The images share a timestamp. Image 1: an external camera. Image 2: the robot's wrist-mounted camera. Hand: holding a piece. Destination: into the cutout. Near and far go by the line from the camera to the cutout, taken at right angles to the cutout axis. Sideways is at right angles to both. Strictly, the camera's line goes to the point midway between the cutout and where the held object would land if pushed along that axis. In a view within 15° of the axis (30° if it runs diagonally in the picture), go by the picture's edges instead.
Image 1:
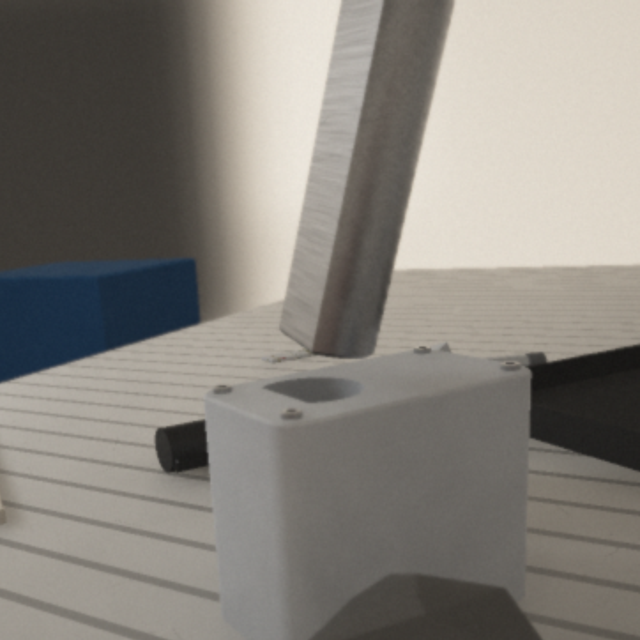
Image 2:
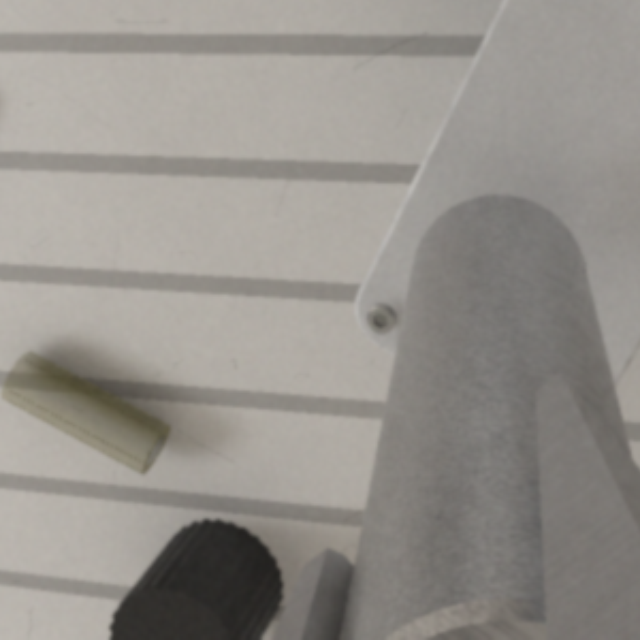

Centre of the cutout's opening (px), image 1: (310, 389)
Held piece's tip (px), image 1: (321, 345)
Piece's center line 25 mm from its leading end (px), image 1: (342, 241)
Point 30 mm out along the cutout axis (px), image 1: (304, 265)
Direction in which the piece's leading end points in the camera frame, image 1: [-0.15, 0.94, 0.32]
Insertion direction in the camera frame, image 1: [0.08, 0.96, 0.27]
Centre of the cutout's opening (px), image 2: (503, 275)
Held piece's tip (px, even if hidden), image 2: (498, 277)
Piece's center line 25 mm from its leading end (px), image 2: (499, 333)
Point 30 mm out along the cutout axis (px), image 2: (457, 358)
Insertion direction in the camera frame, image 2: [0.27, -0.25, 0.93]
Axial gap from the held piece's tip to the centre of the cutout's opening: 10.3 mm
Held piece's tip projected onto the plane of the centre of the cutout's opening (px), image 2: (512, 252)
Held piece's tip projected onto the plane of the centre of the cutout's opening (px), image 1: (322, 386)

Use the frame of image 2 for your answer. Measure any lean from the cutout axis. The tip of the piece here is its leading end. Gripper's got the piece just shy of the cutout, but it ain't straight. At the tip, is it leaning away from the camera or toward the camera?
Away

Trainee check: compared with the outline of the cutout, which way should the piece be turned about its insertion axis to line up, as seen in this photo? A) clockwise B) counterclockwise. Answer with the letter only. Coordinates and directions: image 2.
B

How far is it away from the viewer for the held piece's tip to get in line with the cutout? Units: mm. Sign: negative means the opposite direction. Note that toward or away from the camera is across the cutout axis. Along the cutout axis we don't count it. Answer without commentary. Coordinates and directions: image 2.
+4.1

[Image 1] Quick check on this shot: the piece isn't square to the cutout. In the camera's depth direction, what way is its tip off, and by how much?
Away from the camera, 2°

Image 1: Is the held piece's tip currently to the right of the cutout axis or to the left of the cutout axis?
Right

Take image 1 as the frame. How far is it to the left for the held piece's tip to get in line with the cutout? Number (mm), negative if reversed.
+3.2
